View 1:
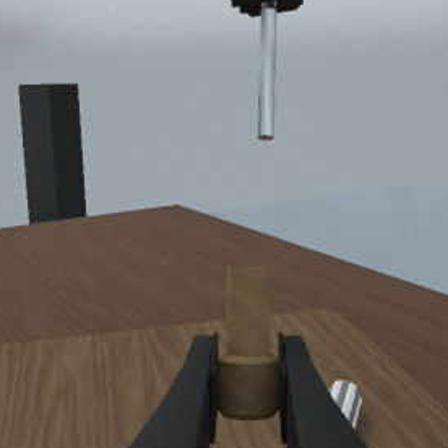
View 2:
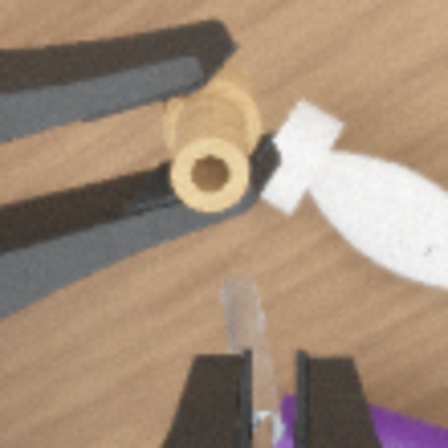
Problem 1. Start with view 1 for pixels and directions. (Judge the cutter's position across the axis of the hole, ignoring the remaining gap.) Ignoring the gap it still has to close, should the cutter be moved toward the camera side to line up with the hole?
Yes
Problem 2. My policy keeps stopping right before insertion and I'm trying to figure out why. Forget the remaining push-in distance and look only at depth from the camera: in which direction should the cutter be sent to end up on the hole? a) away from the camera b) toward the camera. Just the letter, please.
b
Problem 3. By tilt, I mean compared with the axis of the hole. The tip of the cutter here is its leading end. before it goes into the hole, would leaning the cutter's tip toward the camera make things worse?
yes
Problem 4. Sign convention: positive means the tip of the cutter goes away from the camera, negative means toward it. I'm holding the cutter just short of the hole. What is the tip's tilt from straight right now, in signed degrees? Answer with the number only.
-3
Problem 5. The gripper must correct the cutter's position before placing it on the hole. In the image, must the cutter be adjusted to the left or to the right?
To the left
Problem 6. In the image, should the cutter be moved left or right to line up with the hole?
Left
